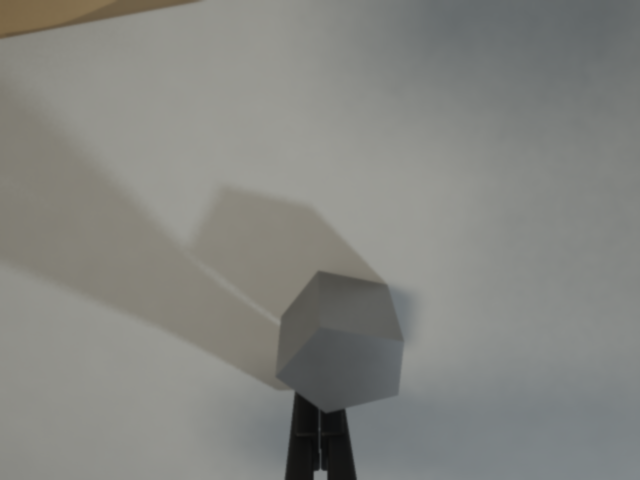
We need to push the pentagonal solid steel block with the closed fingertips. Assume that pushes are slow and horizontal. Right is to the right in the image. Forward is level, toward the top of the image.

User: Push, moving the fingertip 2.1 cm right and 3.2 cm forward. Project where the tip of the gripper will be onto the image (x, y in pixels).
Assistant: (386, 339)

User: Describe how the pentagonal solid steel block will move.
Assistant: It slides, and turns counterclockwise by about 45° (seen from above).
